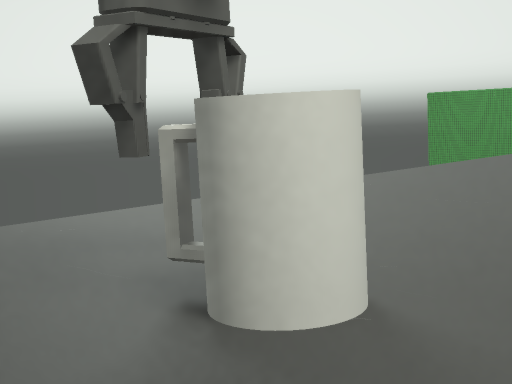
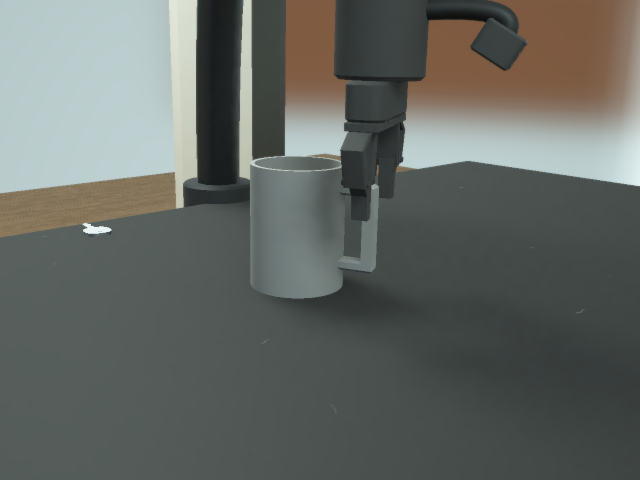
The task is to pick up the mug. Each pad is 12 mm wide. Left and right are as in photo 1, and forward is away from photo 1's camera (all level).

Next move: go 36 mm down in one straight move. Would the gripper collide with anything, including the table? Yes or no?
No
